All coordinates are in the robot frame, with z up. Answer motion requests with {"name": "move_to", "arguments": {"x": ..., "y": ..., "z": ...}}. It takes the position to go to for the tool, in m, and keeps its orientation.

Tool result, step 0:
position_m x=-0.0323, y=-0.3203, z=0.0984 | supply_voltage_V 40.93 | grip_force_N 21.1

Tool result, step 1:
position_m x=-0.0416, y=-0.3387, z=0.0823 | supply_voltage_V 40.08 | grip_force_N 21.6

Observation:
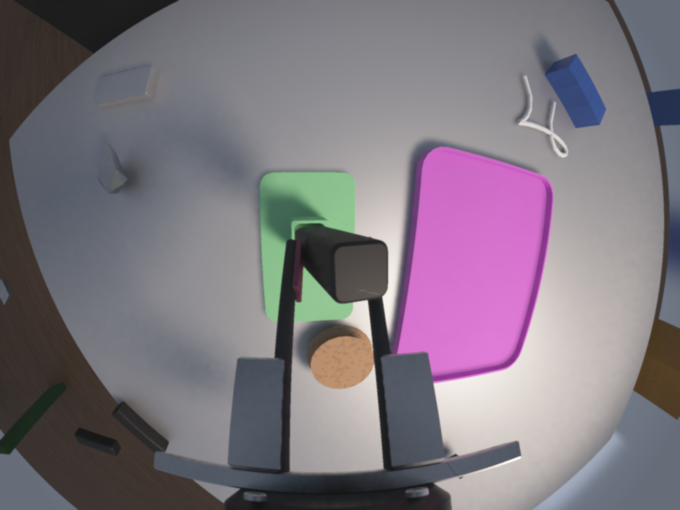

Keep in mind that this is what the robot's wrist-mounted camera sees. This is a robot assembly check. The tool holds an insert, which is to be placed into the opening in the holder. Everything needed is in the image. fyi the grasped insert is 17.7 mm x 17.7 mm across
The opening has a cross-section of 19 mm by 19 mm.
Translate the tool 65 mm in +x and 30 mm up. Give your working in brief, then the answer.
Now at x=-0.0416, y=-0.3387, z=0.0823
Move by x=0.0650, y=0.0000, z=0.0300
x: -0.0416 + 0.0650 = 0.0234
y: -0.3387 + 0.0000 = -0.3387
z: 0.0823 + 0.0300 = 0.1123
Answer: {"name": "move_to", "arguments": {"x": 0.0234, "y": -0.3387, "z": 0.1123}}

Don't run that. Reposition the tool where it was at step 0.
{"name": "move_to", "arguments": {"x": -0.0323, "y": -0.3203, "z": 0.0984}}
